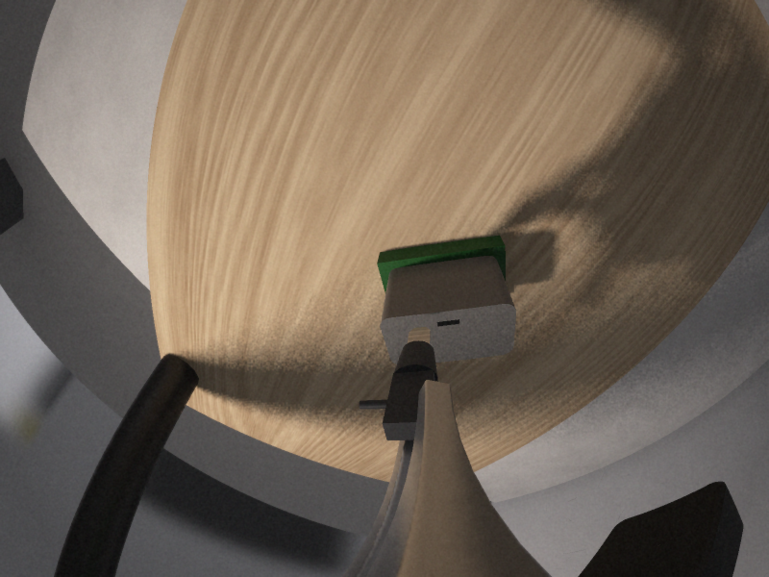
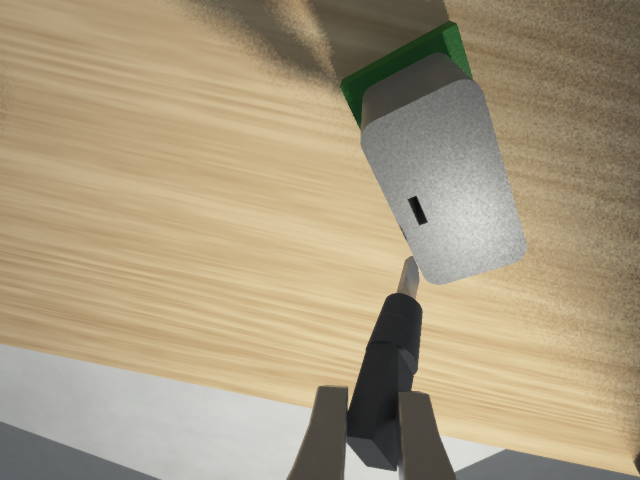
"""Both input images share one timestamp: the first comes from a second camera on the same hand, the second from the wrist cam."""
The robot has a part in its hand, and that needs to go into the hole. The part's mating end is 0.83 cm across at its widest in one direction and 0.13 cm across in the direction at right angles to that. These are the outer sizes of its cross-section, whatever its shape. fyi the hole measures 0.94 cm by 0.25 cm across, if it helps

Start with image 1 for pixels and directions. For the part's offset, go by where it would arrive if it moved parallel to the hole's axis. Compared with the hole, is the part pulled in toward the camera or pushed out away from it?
Pulled in
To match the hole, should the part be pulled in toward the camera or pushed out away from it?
Pushed out
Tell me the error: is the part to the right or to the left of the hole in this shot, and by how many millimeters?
To the left, 12 millimeters
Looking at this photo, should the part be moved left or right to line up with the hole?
It should be moved right.
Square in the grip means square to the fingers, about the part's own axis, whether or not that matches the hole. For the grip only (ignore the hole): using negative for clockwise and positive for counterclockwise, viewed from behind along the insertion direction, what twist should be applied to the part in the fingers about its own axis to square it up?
-26°
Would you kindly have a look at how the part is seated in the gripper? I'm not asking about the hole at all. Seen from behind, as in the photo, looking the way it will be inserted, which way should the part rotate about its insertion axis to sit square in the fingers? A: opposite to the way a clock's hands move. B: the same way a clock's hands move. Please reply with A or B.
B
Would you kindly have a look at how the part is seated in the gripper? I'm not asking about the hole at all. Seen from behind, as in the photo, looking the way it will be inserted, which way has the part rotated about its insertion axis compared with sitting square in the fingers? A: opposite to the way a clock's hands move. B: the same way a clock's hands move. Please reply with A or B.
A
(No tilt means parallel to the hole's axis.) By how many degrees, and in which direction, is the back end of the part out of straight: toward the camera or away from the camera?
15°, toward the camera
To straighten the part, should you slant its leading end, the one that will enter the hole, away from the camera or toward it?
toward
